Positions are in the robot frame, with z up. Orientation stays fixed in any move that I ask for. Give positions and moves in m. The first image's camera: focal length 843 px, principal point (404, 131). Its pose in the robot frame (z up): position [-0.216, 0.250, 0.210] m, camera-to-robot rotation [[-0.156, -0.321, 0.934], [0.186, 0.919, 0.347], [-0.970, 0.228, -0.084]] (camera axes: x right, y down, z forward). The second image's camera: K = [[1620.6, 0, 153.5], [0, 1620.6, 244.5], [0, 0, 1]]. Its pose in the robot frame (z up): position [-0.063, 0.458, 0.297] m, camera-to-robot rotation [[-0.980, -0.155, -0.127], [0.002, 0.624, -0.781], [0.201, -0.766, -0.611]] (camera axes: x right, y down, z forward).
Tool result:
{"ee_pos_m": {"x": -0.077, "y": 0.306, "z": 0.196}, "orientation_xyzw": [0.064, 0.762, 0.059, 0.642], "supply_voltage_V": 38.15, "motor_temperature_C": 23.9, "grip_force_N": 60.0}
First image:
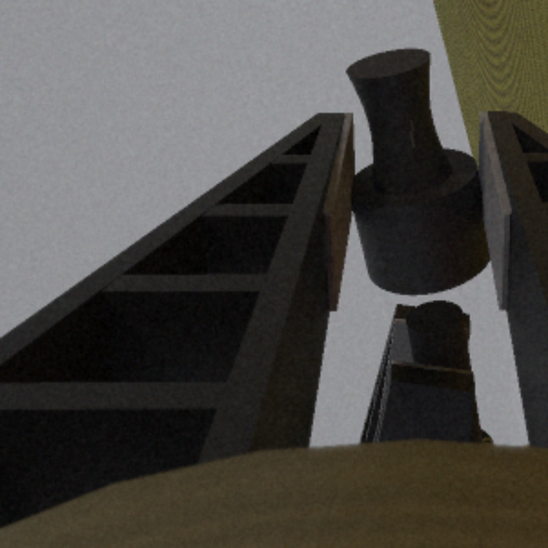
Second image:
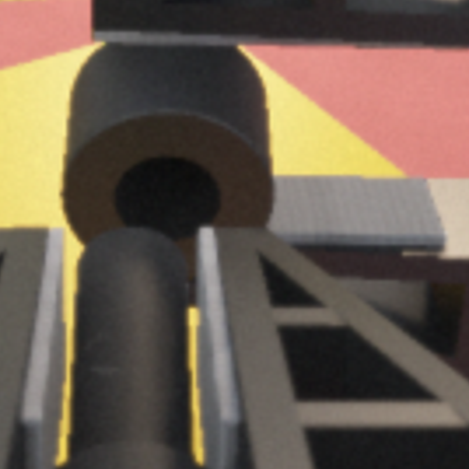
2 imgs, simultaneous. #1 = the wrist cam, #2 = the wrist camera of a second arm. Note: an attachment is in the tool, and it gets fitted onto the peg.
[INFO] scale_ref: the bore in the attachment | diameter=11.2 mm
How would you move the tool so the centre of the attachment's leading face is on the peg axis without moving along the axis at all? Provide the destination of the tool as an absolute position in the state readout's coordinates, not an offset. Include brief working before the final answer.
Now at {"x": -0.077, "y": 0.306, "z": 0.196}
Move by {"x": 0.004, "y": 0.000, "z": 0.000}
x: -0.077 + 0.004 = -0.073
y: 0.306 + 0.000 = 0.306
z: 0.196 + 0.000 = 0.196
So: {"x": -0.073, "y": 0.306, "z": 0.196}
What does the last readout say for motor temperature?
23.9 C
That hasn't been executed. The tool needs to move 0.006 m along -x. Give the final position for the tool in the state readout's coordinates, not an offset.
{"x": -0.083, "y": 0.306, "z": 0.196}
